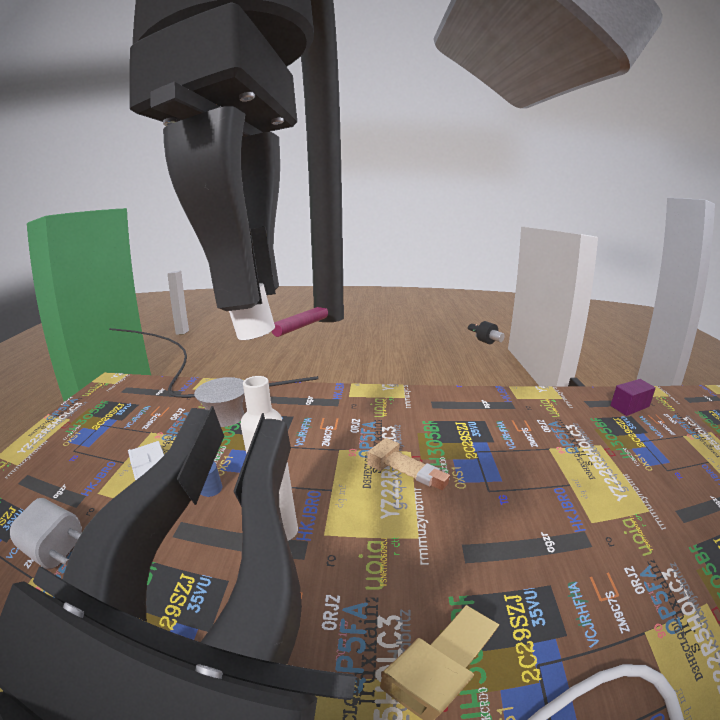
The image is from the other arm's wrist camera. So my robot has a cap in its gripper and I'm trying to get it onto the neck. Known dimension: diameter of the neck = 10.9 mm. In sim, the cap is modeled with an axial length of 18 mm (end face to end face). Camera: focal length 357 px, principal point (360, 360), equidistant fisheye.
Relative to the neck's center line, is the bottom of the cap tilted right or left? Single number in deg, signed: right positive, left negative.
11
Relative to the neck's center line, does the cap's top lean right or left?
Left
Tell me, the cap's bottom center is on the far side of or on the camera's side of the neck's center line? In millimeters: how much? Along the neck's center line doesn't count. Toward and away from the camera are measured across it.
Camera's side, 1.2 mm
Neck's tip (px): (255, 381)
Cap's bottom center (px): (256, 332)
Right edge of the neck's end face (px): (268, 379)
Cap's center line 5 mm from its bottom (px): (252, 320)
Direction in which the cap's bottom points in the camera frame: [0.19, 0.89, 0.41]
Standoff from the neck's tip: 21.7 mm
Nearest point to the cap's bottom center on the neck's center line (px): (249, 332)
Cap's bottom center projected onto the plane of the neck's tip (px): (261, 381)
